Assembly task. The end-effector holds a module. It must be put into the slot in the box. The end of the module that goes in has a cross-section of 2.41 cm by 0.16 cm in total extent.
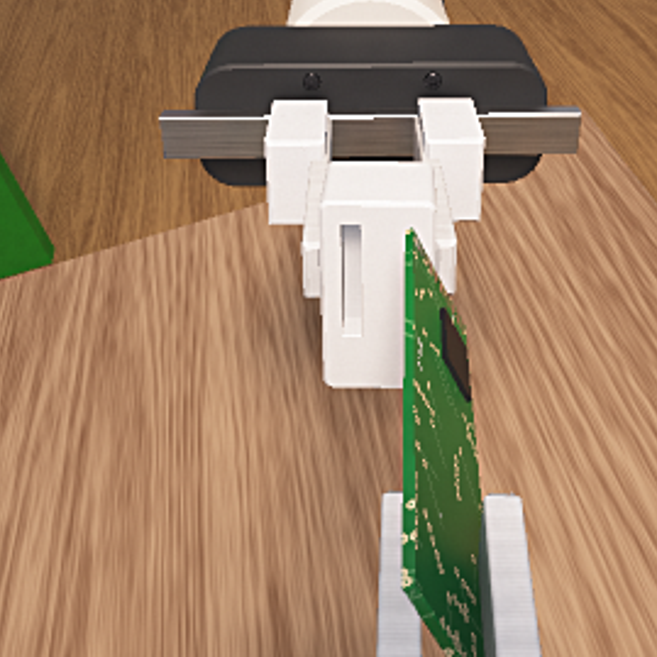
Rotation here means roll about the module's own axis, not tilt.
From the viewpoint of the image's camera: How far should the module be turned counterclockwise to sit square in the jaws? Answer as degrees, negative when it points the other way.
-25.4
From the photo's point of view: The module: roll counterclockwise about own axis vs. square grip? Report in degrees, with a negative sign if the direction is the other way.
25.4
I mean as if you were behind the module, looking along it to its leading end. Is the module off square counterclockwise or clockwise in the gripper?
Counterclockwise
